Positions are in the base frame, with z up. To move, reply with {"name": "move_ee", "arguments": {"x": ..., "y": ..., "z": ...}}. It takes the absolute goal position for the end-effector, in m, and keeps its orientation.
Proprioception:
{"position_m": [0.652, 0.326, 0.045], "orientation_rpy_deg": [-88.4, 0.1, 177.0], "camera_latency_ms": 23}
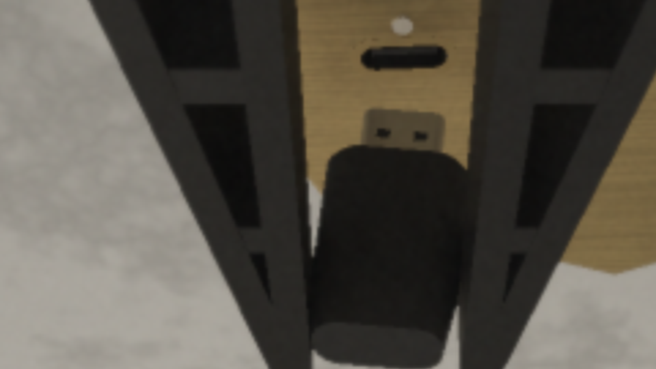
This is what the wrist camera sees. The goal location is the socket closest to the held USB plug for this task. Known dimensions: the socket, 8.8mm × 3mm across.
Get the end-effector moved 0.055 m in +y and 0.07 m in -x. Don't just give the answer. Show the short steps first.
Now at [0.652, 0.326, 0.045]
Move by [-0.070, 0.055, 0.000]
x: 0.652 - 0.070 = 0.582
y: 0.326 + 0.055 = 0.381
z: 0.045 + 0.000 = 0.045
Answer: {"name": "move_ee", "arguments": {"x": 0.582, "y": 0.381, "z": 0.045}}
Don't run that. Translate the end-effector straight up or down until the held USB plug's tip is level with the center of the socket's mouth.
{"name": "move_ee", "arguments": {"x": 0.652, "y": 0.326, "z": 0.038}}
